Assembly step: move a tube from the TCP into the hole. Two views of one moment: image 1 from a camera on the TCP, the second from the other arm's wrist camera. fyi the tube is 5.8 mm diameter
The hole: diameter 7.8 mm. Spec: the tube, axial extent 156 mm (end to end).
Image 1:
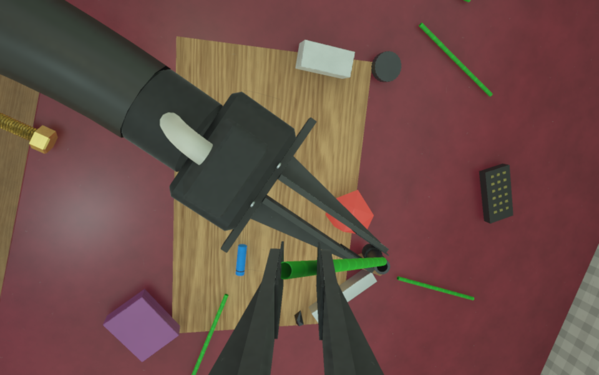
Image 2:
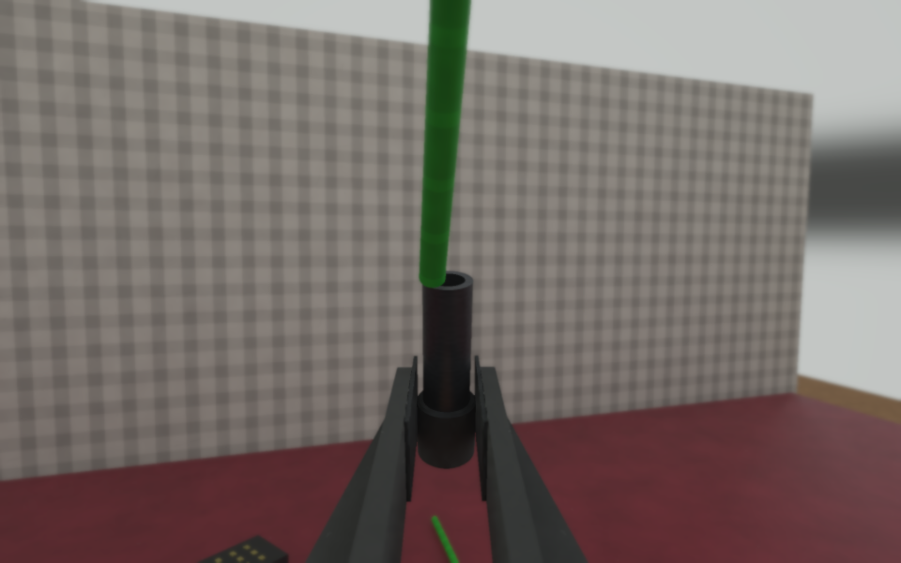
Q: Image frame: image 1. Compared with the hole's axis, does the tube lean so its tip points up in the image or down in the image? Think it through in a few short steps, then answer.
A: Tip at [382, 261]
50 mm back along its center line: [365, 263]
If it were straight, that would be at [401, 283]
The difference has a component of 17.7 px up in the image
At about 1.7 px/mm, that's 17.7 / 1.7 = 10.4 mm
Its back end leans asin(10.4 / 50) = 12° that way, so its tip points down in the image
Final answer: down
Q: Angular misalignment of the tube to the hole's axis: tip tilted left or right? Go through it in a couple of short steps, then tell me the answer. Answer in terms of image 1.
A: Tip at [382, 261]
50 mm back along its center line: [365, 263]
If it were straight, that would be at [401, 283]
The difference has a component of 34.6 px left
At about 1.72 px/mm, that's 34.6 / 1.72 = 20.1 mm
Its back end leans asin(20.1 / 50) = 24° that way, so its tip points right
Final answer: right
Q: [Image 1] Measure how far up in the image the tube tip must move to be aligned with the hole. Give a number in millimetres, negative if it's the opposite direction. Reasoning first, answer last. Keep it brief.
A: Tip at [382, 261], hole at [382, 266]
Gap along the axis ≈ 1.5 mm
Pushed straight in, it lands at [382, 260]
Its miss has a component of 5.8 px up in the image
Scale that way ≈ 1.38 px/mm
Offset = 5.8 / 1.38 = 4.2 mm
Final answer: -4.2
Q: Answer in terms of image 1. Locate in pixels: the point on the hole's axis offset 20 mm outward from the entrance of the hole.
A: [388, 274]
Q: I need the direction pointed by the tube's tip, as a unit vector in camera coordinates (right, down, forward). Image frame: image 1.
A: [0.41, 0.16, 0.90]
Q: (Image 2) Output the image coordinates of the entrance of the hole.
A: [447, 279]
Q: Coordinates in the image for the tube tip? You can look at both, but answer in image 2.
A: [432, 277]
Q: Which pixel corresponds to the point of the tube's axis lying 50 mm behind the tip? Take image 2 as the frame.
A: [447, 52]
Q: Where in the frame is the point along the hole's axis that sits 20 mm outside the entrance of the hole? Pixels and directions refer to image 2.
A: [448, 190]
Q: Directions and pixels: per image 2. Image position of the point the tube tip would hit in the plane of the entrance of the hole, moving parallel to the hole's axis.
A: [432, 283]
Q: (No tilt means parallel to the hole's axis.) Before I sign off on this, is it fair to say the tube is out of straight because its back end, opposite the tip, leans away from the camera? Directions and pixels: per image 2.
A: No
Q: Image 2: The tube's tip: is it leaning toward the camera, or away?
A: away
